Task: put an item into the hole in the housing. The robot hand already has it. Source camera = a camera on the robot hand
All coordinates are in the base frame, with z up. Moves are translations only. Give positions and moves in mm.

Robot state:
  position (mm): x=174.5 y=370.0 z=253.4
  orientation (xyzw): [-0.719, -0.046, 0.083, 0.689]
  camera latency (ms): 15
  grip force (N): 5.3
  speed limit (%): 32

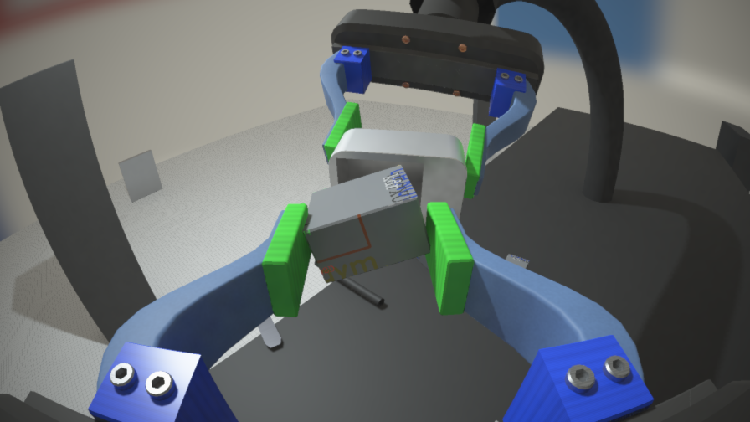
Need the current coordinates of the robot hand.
x=174.5 y=370.0 z=253.4
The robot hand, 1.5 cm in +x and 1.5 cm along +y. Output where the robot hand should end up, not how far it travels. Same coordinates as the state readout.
x=189.5 y=385.0 z=253.4
